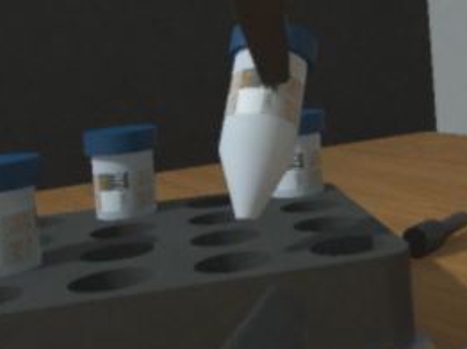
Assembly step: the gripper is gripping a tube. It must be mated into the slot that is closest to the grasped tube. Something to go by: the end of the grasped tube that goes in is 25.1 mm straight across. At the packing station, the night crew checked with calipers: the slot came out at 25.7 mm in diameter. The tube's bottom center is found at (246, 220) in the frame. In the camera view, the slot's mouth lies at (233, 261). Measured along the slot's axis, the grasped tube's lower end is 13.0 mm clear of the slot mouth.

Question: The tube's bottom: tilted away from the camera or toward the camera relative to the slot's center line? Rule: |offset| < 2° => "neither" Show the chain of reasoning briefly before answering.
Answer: If it were straight, the tube would be seen about 78° from end-on
It's seen about 104° from end-on
Its top leans 104 - 78 = 26° away from the camera, so its bottom points toward the camera
Answer: toward
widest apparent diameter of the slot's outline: 81 px
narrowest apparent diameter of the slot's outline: 20 px
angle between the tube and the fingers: 45°
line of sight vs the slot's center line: 76°
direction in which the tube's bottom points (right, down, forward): [-0.07, 0.91, -0.42]
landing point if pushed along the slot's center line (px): (249, 259)
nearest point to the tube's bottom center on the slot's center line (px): (230, 222)
